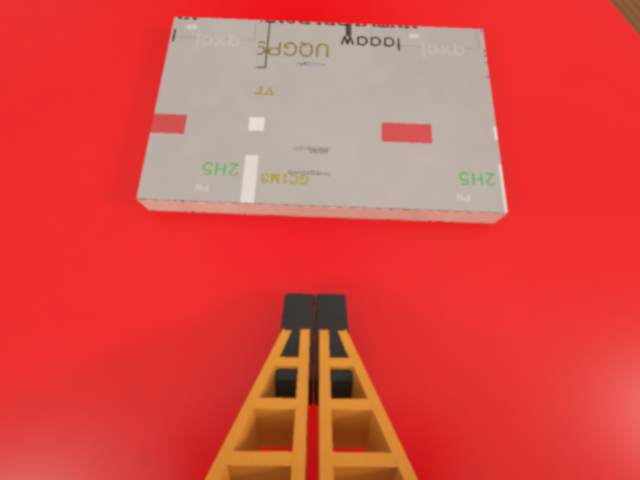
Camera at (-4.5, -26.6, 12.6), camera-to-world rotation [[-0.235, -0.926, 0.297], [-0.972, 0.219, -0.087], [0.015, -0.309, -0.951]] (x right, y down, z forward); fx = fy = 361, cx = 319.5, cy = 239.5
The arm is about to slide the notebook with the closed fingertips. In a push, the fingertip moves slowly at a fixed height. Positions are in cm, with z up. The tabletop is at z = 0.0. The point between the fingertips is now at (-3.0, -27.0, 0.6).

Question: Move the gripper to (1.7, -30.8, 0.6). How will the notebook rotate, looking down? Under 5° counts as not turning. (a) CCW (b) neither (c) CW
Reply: a

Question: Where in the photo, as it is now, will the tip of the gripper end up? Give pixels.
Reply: (385, 161)

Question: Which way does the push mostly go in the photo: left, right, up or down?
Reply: up

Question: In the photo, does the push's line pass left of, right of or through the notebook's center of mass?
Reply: Right of it
